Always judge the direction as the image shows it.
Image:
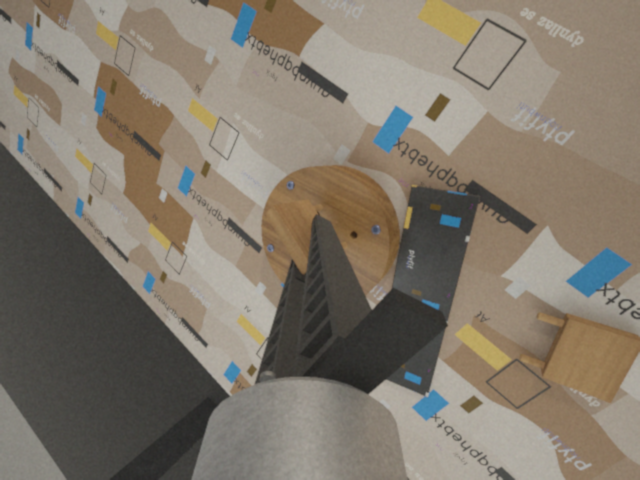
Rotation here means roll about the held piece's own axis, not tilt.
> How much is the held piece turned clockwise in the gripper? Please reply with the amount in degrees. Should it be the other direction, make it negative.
15
